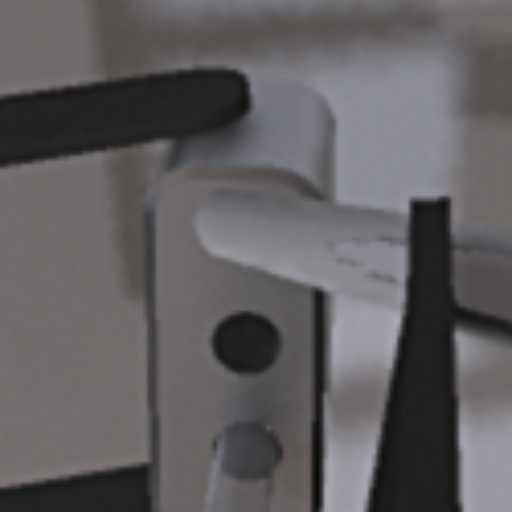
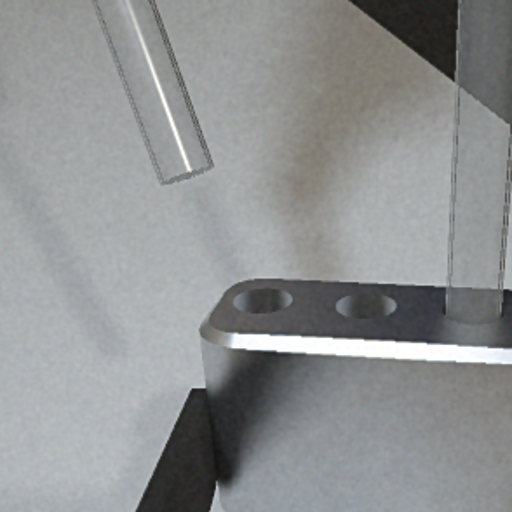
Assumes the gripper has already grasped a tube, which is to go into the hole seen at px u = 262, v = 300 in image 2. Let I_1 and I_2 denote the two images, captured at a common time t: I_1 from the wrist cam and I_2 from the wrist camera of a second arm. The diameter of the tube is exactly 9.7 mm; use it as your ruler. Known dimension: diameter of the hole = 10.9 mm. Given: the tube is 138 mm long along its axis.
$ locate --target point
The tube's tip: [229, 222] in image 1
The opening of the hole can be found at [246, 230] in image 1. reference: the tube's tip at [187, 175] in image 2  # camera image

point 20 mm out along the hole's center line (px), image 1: [236, 288]
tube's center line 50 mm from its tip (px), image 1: [317, 242]
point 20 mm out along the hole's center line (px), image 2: [254, 192]
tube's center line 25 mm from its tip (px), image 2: [132, 26]
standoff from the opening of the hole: 23 mm
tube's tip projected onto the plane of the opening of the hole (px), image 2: [201, 298]
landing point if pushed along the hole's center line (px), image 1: [242, 159]

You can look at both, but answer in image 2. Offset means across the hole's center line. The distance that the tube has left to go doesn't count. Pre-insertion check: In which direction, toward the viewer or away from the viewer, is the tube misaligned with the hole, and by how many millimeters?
Away from the viewer, 3 mm

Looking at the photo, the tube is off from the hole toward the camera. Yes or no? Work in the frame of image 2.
No

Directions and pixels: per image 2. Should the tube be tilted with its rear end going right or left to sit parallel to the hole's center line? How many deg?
right, 15°

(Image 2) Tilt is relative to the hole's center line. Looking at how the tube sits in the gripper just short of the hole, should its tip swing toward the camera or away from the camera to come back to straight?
Its tip should swing 22° away from the camera.

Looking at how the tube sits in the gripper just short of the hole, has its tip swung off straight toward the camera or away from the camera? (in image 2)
Its tip has swung 22° toward the camera.

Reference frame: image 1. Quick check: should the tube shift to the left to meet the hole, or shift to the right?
It should shift to the right.
